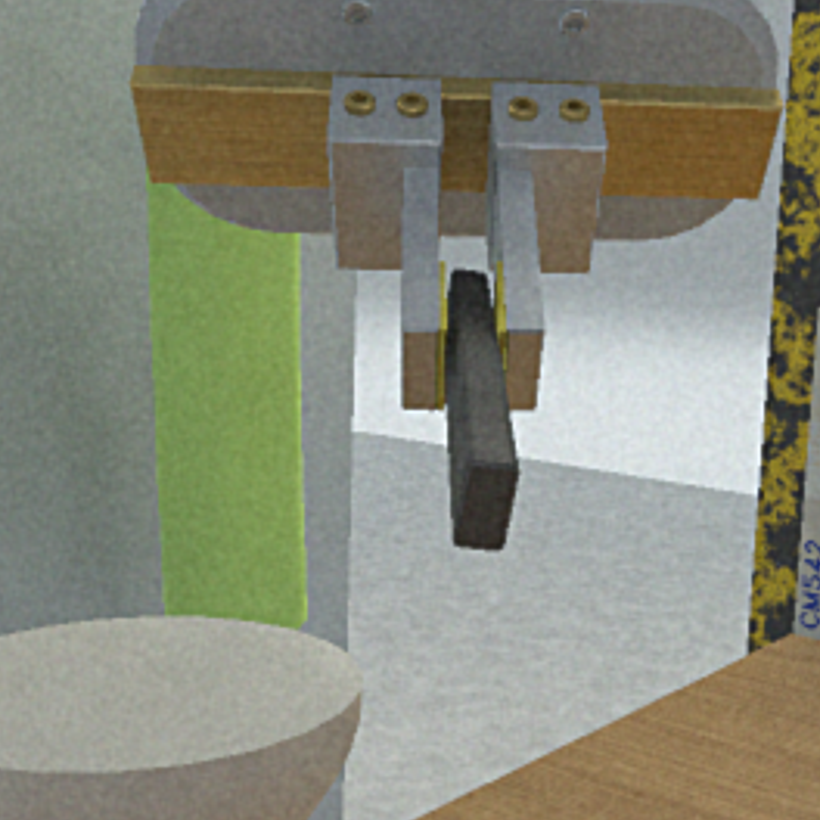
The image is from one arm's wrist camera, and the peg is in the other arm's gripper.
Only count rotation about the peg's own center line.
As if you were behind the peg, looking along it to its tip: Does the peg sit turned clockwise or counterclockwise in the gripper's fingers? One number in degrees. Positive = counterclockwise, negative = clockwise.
8
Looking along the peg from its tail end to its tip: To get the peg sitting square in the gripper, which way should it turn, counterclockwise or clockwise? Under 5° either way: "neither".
clockwise
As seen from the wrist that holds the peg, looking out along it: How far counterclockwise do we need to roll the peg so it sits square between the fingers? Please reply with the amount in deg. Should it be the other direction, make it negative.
-8
